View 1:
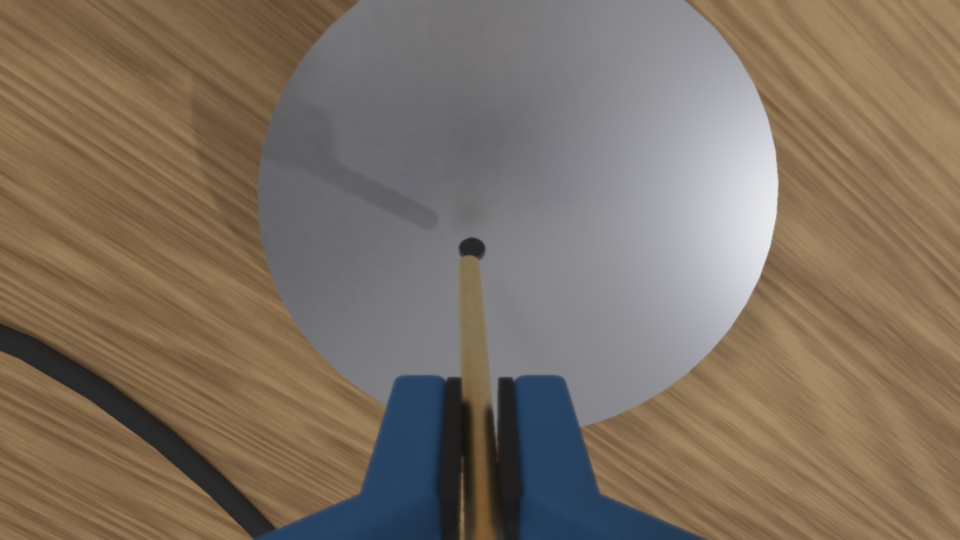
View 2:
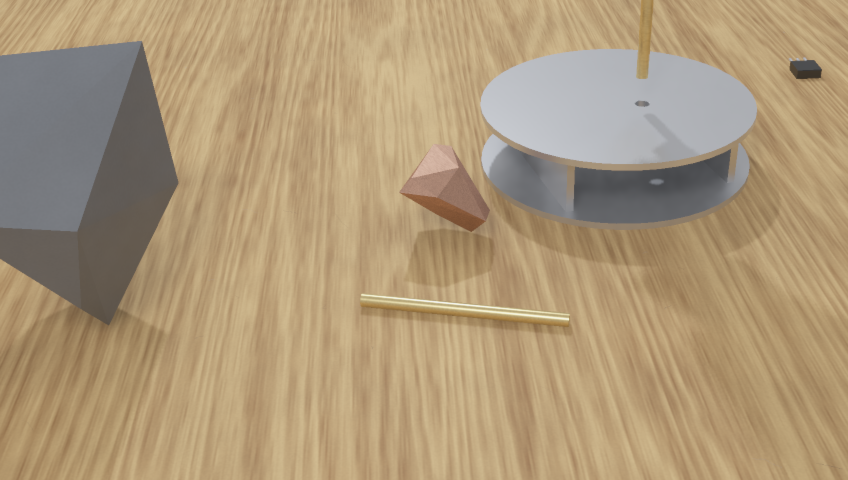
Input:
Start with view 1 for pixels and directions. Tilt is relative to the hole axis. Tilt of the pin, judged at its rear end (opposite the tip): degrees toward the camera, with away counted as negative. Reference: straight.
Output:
-3°
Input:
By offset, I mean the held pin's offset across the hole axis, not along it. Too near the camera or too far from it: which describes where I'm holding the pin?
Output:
Too near the camera.
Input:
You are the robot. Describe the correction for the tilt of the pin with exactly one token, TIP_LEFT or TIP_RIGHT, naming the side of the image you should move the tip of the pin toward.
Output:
TIP_RIGHT
